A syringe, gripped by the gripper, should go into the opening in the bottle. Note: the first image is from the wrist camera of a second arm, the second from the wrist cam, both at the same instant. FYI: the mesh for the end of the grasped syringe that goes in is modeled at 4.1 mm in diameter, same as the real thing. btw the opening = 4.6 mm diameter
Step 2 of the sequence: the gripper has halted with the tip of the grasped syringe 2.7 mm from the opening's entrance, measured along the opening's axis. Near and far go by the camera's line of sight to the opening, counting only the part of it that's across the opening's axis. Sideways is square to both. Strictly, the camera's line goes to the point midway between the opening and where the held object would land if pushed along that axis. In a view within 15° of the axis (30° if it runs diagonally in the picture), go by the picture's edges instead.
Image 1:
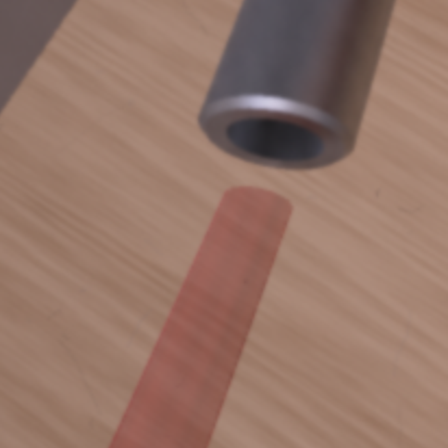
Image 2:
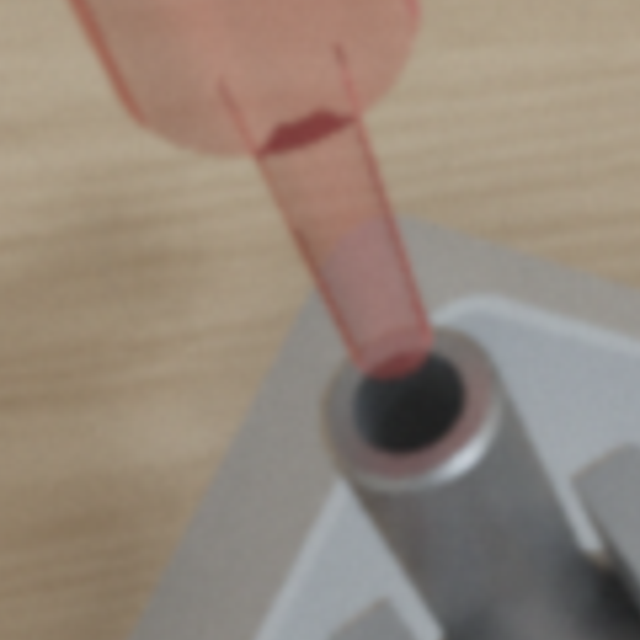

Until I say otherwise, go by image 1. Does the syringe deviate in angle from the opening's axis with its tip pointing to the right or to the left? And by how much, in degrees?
Right, 3°
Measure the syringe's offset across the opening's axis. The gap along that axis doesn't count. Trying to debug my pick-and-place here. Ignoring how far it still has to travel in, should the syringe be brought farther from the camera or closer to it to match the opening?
Closer
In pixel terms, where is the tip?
x=258, y=201
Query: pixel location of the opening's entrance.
x=275, y=140
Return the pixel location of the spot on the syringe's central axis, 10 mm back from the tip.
x=176, y=405
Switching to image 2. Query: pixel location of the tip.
x=390, y=341
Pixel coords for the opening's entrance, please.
x=409, y=402
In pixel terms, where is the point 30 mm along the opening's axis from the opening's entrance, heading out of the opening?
x=192, y=10
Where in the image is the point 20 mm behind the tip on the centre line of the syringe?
x=288, y=87
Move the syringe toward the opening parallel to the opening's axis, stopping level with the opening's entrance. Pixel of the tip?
x=406, y=369
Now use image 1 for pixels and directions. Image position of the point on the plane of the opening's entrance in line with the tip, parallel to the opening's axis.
x=274, y=153
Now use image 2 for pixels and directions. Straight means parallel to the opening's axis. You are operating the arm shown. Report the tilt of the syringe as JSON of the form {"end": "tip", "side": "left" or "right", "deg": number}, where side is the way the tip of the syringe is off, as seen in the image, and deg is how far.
{"end": "tip", "side": "left", "deg": 3}
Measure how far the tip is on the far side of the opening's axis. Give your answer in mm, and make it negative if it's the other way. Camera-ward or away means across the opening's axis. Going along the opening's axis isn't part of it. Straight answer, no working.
1.4
